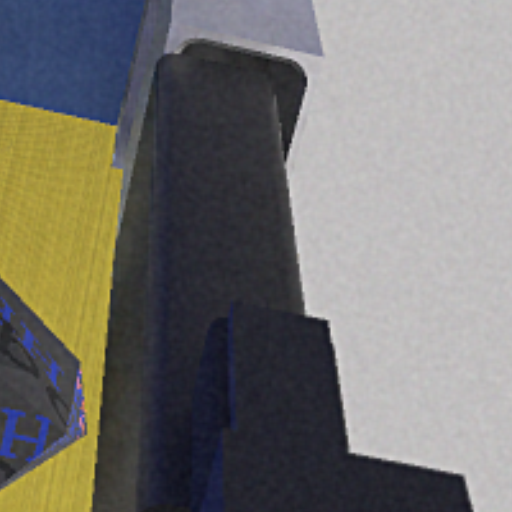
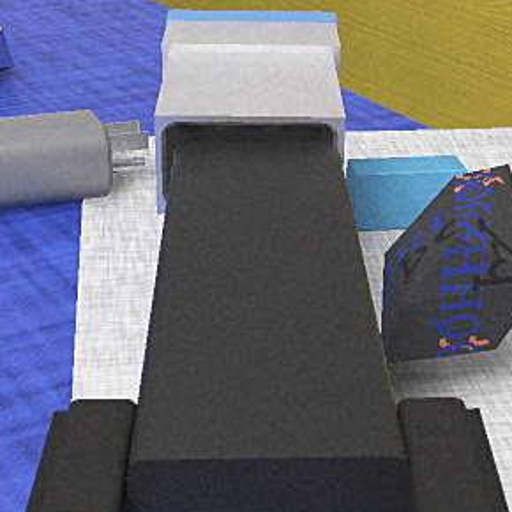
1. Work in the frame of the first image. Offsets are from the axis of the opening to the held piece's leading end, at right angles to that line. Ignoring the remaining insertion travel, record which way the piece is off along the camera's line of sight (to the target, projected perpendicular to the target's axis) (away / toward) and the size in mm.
Away, 0.9 mm

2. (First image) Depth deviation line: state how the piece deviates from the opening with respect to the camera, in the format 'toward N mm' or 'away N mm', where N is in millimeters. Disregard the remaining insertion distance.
away 0.9 mm

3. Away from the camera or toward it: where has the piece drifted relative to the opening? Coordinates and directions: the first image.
Away from it

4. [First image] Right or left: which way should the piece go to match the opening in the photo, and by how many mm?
Right, 3.6 mm

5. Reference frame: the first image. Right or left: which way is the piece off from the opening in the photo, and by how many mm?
Left, 3.6 mm
